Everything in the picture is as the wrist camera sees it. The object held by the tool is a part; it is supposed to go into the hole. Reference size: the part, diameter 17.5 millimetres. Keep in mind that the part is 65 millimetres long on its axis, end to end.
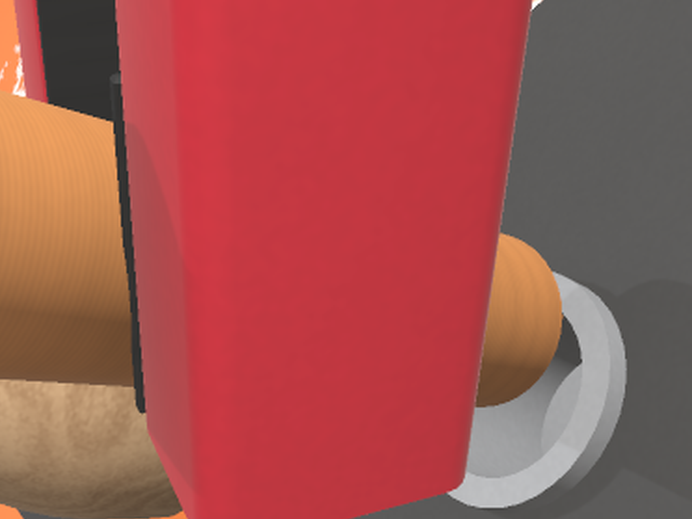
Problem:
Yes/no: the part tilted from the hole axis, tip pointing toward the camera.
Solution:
No

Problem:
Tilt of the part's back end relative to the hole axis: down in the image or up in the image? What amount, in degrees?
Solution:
8° down
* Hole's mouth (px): (503, 385)
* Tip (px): (481, 319)
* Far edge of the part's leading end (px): (414, 295)
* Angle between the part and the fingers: 62°
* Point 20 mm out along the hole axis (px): (362, 328)
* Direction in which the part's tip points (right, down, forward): [0.69, 0.08, 0.72]
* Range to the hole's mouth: 11.3 cm
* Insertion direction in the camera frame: [0.78, 0.29, 0.55]
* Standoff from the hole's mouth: 6.4 mm
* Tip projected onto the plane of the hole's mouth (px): (523, 338)
